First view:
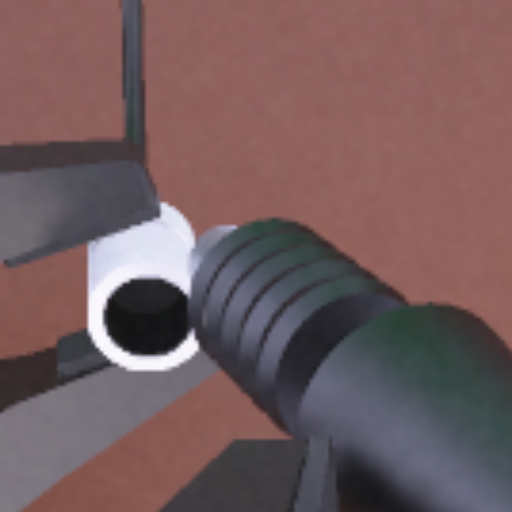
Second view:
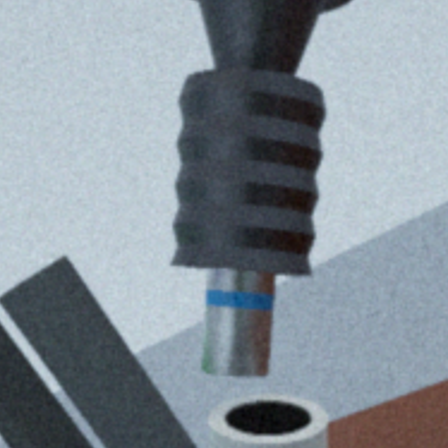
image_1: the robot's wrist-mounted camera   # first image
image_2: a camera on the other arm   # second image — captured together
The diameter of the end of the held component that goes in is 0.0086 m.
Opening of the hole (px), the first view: [148, 317]
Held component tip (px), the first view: [222, 260]
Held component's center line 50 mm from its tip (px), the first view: [439, 447]
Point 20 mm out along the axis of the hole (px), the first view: [156, 394]
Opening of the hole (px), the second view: [268, 417]
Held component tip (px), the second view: [234, 373]
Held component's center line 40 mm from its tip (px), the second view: [258, 27]
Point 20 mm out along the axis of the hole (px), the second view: [268, 241]
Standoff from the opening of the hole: 1.3 mm
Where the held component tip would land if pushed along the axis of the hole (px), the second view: [235, 383]
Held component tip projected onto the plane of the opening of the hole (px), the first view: [221, 256]
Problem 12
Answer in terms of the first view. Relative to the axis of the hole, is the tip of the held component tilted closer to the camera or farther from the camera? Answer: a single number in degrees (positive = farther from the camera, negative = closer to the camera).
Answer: -1
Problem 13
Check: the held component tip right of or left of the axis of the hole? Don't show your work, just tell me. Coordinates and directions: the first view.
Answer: Right
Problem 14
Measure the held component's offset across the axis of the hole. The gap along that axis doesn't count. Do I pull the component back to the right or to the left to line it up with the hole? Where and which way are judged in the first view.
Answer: left
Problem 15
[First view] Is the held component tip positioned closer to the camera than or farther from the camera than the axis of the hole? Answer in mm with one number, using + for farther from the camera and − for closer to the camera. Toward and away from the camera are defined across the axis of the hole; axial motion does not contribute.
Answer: -6.4
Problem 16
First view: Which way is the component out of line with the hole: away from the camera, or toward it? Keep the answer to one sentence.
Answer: It is out of line toward the camera.
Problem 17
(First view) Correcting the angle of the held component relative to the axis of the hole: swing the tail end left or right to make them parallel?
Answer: Left
